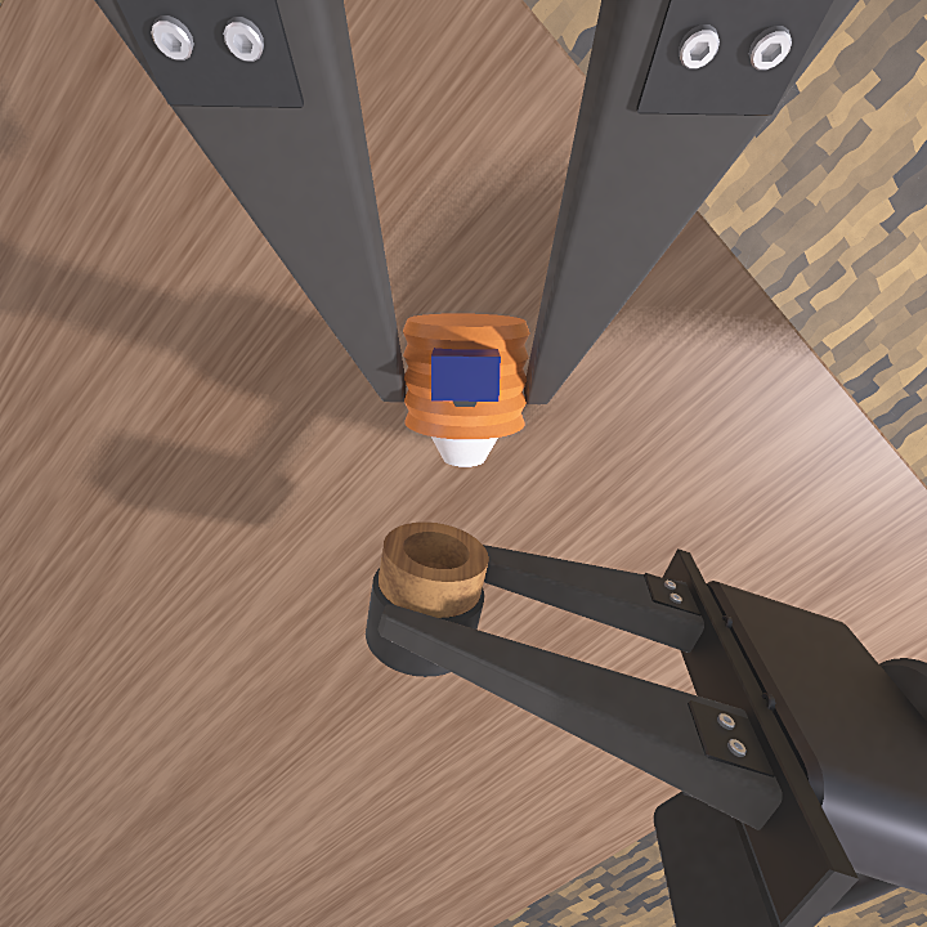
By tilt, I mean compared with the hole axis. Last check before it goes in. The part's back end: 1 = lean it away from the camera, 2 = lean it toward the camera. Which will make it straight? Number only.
2
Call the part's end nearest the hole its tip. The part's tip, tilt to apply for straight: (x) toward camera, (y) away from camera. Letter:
y
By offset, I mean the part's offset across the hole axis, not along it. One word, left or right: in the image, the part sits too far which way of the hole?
right
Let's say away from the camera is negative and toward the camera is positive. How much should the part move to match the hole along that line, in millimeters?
+4 mm
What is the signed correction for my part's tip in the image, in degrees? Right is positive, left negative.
-9.8°
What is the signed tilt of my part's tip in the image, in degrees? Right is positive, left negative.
9.8°
